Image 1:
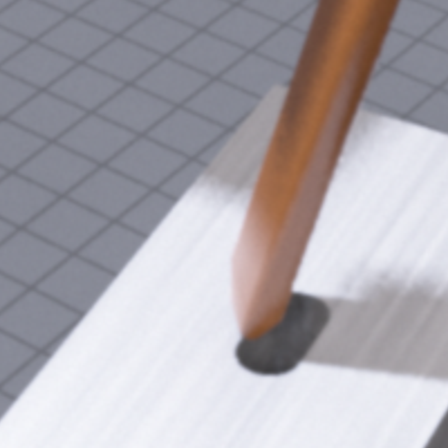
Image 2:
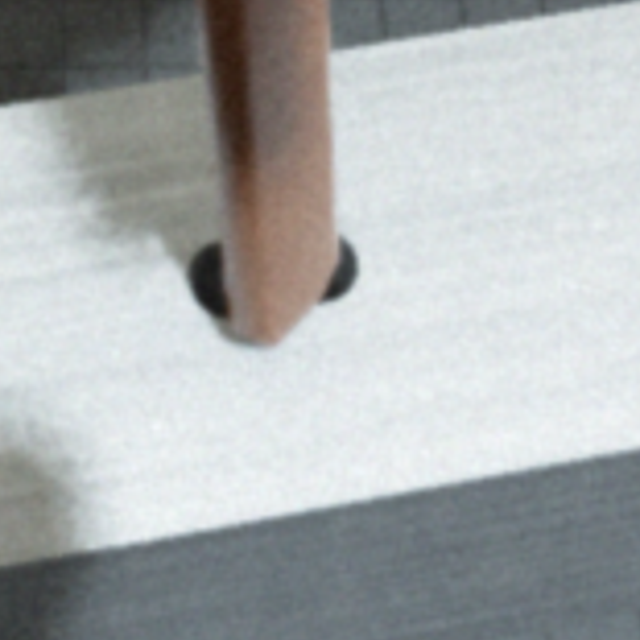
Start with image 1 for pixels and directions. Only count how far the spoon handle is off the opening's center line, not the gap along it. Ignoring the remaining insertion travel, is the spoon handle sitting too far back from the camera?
Yes.

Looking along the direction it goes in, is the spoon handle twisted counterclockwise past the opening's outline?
Yes.

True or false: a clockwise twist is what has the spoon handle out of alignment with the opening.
False

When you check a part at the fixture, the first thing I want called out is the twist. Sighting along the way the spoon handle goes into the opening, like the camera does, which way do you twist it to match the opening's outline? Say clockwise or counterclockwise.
clockwise

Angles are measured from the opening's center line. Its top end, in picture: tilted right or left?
right

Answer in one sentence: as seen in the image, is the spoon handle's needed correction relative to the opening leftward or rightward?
Its needed correction is rightward.
